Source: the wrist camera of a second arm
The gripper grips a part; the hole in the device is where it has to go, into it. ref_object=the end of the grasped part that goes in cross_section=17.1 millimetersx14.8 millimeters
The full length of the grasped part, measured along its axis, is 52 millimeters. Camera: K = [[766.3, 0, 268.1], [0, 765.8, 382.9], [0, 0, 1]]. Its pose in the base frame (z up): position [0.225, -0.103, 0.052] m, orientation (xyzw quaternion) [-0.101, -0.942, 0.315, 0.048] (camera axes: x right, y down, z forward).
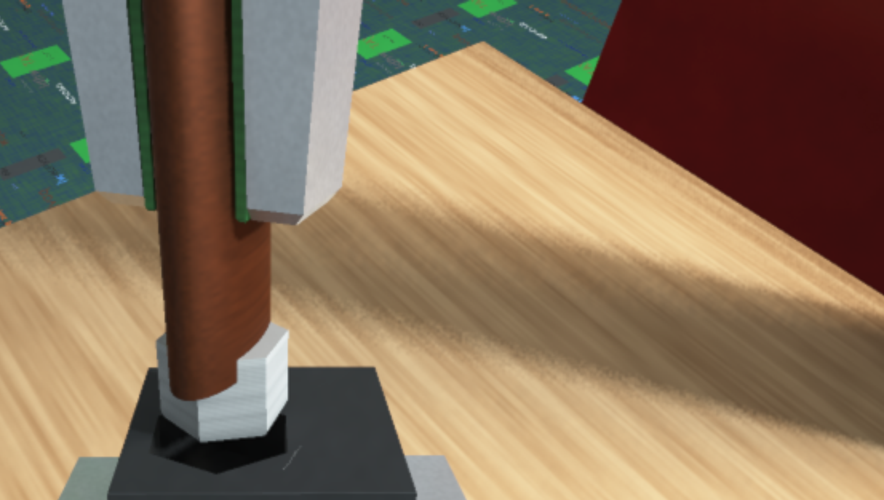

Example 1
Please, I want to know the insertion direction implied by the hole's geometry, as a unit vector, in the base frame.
[0.08, 0.46, -0.89]
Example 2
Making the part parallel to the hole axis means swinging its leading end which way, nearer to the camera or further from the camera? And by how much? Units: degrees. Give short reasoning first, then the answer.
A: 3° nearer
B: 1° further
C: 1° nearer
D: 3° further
If it were straight, the part would be seen about 63° from end-on
It's seen about 60° from end-on
Its back end leans 63 - 60 = 3° nearer to the camera, so its leading end points further from the camera
=> A
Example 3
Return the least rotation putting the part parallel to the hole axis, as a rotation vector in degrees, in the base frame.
[3, -1, 0]
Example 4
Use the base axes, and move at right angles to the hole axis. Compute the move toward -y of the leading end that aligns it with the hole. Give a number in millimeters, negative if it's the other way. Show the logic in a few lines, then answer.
Move to the right ≈ -0.7 mm, along [-0.99, 0.16, 0.00]
Move further from the camera ≈ -5.1 mm, along [-0.14, -0.87, -0.46]
y: -0.7 × 0.16 + -5.1 × -0.87 = 4.3 mm
=> -4.3
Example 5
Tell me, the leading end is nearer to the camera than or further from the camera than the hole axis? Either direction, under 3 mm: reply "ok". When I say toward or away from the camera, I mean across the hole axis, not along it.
Further
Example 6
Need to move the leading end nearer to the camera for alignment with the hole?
Yes
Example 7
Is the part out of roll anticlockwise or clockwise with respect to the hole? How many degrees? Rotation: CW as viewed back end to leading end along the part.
20° clockwise
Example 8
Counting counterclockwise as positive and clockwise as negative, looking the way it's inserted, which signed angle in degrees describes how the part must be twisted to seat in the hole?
20°
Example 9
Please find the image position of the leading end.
(225, 411)
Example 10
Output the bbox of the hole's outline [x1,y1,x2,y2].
[149, 401, 287, 471]
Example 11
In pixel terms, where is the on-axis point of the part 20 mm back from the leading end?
(220, 270)
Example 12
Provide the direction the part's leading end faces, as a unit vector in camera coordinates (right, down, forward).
[0.00, 0.88, 0.48]
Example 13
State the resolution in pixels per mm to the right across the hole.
7.7
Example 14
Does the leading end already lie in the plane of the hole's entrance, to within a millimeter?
Yes
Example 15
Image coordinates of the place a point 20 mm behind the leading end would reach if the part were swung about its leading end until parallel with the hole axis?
(221, 267)
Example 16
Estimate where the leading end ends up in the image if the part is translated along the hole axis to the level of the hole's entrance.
(225, 414)
